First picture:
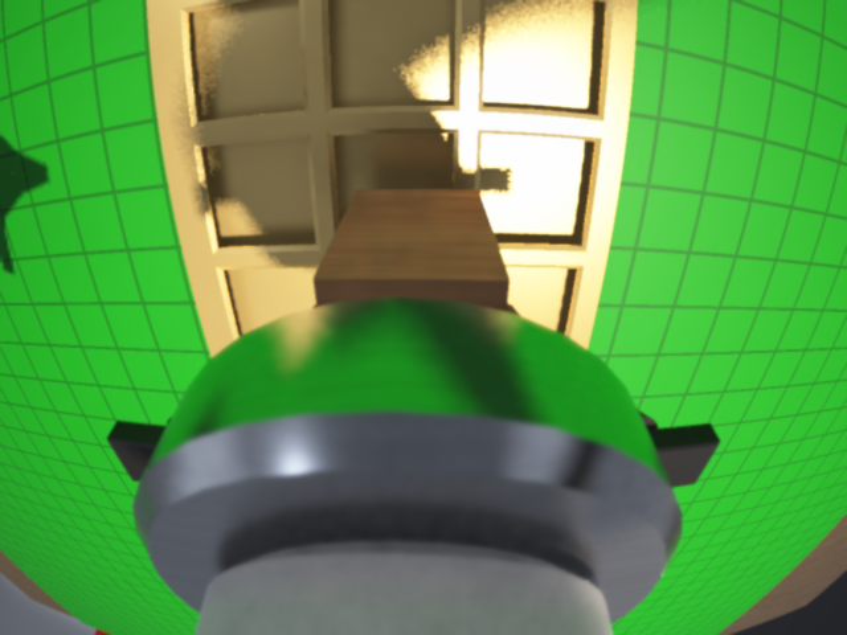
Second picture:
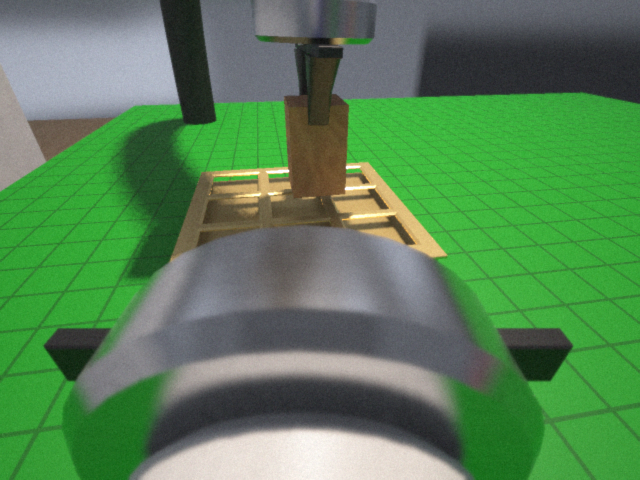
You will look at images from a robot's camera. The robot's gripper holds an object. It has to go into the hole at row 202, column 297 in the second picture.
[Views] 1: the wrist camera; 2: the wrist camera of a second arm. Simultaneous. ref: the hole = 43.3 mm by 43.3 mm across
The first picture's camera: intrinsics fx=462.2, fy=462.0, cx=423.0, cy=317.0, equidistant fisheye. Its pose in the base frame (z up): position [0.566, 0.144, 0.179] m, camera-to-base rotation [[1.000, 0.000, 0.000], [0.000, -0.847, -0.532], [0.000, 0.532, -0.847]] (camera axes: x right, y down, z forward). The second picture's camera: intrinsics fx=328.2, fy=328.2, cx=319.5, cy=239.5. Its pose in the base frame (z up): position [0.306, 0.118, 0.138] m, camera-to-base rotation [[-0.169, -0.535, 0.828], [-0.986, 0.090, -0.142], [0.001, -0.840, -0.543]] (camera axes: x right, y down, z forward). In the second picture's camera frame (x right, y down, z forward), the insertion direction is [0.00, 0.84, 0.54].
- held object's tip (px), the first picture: (418, 245)
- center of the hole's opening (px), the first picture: (394, 191)
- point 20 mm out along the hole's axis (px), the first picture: (390, 208)
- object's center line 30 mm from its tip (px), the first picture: (416, 283)
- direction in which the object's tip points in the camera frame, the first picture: [0.01, -0.53, 0.85]
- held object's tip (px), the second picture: (315, 185)
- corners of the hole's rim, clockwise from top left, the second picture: (270, 193), (318, 190), (327, 212), (272, 217)
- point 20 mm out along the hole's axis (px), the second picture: (296, 180)
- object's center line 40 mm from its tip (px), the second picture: (314, 138)
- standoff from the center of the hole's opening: 11 mm
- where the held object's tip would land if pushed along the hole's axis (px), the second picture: (315, 196)
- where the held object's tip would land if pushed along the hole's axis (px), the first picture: (418, 234)
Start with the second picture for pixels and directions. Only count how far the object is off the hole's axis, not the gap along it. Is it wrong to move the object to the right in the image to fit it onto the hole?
Yes
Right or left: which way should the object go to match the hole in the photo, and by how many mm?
Left, 16 mm
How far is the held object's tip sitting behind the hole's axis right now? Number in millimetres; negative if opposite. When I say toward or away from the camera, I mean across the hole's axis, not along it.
+11
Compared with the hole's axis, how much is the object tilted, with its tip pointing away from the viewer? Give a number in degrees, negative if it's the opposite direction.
+0.7
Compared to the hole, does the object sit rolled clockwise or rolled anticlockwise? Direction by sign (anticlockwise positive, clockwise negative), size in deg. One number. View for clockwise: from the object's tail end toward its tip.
0.0
